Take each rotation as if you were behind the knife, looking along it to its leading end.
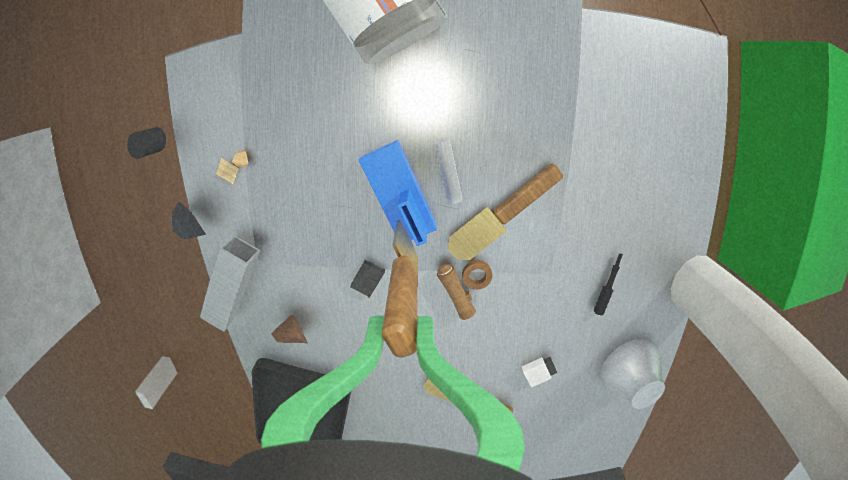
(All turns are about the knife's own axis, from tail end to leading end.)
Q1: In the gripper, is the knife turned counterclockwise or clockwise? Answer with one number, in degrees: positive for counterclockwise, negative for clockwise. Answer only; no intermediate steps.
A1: 24
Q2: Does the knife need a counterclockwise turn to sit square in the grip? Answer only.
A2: no
